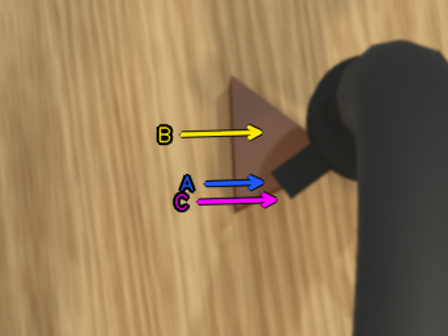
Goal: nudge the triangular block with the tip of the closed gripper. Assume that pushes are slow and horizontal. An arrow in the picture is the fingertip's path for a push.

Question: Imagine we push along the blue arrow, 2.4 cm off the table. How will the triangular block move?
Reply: It slides, and turns counterclockwise by about 25° (seen from above).
